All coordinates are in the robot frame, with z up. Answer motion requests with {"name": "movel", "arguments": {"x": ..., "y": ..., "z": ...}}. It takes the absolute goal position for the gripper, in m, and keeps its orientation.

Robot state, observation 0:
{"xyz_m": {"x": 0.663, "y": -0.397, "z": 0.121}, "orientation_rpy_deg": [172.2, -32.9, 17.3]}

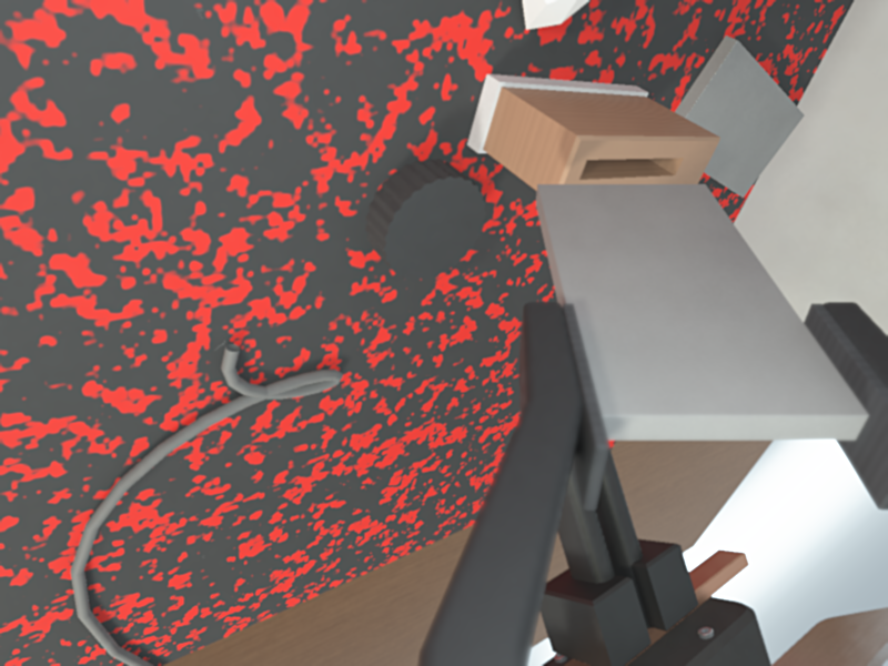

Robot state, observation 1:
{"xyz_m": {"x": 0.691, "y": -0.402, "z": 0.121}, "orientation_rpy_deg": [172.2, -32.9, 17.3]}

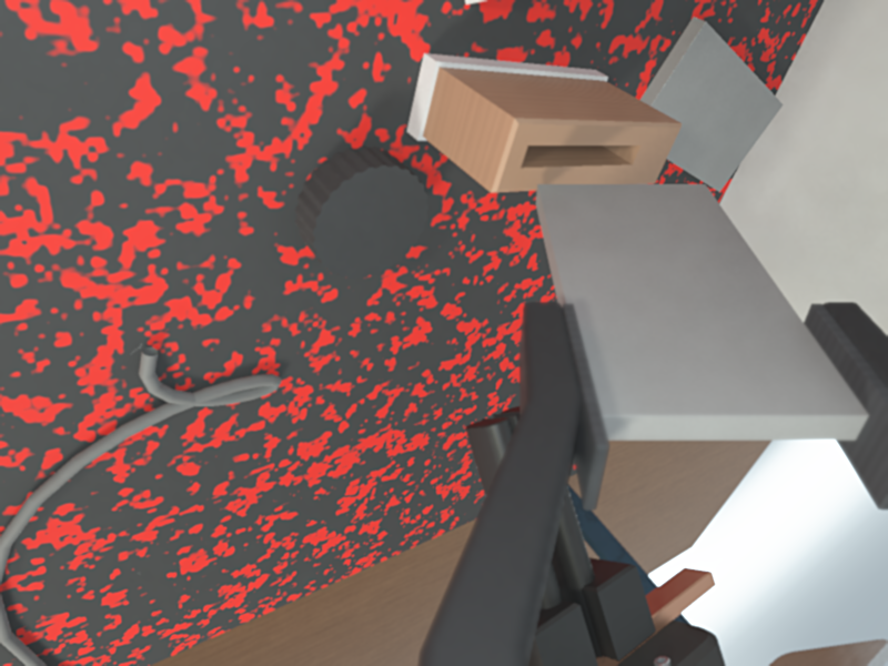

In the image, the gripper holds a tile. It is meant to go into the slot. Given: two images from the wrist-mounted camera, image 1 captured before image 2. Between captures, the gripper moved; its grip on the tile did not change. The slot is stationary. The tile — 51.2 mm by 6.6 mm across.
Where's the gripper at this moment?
{"x": 0.691, "y": -0.402, "z": 0.121}
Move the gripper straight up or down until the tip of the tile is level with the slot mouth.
{"name": "movel", "arguments": {"x": 0.691, "y": -0.402, "z": 0.105}}
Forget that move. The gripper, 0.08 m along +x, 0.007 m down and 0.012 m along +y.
{"name": "movel", "arguments": {"x": 0.771, "y": -0.390, "z": 0.114}}
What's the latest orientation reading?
[172.2, -32.9, 17.3]
